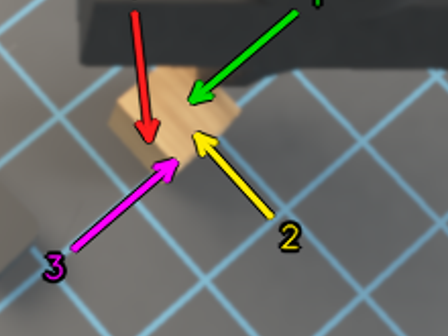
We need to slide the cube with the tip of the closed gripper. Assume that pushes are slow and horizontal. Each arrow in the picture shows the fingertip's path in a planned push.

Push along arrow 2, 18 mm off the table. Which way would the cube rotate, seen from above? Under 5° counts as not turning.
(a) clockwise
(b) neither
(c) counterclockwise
b
